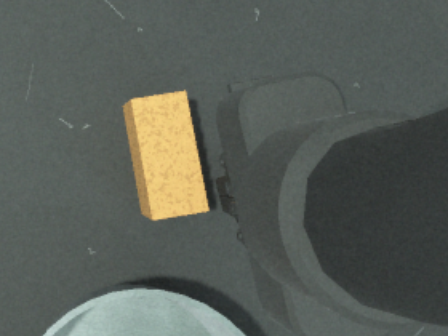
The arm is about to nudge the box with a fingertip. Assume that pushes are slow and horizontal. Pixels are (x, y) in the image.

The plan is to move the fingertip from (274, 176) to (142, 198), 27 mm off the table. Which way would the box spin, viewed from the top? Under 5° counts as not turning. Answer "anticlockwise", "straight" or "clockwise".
clockwise

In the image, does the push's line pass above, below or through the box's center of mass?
Below it

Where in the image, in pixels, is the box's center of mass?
(162, 154)
